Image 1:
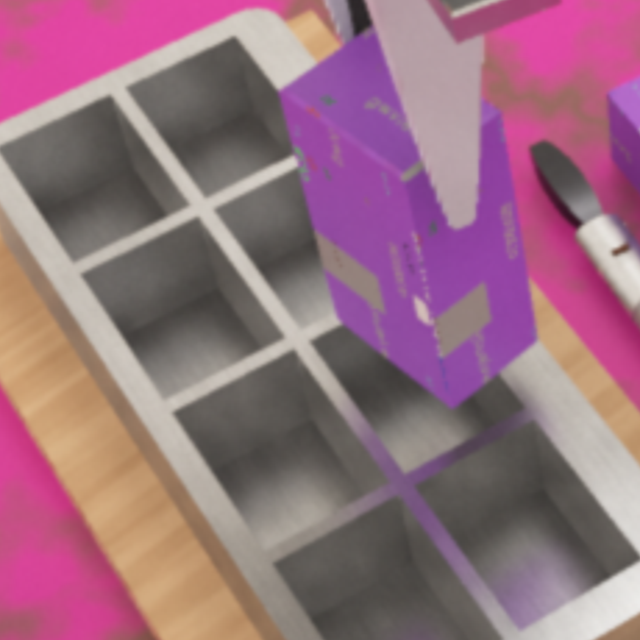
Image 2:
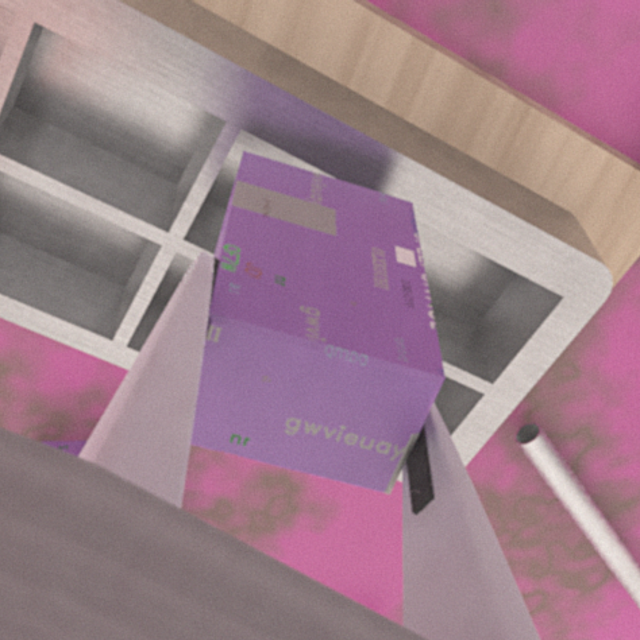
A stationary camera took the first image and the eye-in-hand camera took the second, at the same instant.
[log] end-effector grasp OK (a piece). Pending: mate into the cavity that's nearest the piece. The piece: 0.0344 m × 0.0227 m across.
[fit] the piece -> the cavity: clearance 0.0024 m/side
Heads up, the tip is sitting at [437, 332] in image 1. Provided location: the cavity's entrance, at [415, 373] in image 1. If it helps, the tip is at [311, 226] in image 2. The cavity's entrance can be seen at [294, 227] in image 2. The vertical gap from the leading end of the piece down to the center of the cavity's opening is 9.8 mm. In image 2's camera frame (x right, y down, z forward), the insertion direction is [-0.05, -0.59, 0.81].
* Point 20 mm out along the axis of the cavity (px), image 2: [297, 273]

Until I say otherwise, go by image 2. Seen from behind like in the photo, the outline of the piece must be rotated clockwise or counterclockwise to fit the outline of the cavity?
clockwise

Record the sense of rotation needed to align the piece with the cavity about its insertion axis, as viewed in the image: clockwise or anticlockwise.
clockwise
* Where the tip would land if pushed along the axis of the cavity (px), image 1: [442, 361]
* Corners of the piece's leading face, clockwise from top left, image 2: [246, 154], [406, 203], [371, 293], [219, 249]

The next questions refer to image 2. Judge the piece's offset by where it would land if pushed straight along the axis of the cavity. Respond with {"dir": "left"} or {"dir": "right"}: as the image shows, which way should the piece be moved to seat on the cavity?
{"dir": "left"}
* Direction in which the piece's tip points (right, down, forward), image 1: [0.06, 0.65, 0.76]

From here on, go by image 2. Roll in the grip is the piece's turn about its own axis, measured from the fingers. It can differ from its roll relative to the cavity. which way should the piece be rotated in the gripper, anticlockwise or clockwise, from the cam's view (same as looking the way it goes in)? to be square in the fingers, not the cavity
clockwise

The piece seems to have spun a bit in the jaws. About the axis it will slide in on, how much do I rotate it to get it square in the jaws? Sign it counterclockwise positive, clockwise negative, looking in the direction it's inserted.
-19°
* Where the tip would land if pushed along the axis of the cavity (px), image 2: [309, 206]
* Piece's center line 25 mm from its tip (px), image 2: [309, 284]
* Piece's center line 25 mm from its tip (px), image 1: [419, 247]

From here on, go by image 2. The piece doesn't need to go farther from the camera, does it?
Yes, it does.
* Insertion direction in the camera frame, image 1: [0.03, 0.61, 0.79]
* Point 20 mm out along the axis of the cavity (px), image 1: [404, 313]

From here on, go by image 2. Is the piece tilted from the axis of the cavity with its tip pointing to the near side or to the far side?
Far side

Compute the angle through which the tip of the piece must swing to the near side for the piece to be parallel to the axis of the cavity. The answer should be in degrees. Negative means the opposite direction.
2

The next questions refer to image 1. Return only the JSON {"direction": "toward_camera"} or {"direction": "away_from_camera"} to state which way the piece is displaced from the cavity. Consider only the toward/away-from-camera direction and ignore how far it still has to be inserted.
{"direction": "away_from_camera"}

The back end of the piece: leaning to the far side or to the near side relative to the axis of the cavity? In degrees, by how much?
4° to the far side

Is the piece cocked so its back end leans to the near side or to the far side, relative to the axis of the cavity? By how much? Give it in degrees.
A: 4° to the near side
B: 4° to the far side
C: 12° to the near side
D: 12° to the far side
B

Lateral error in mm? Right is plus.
5.6 mm
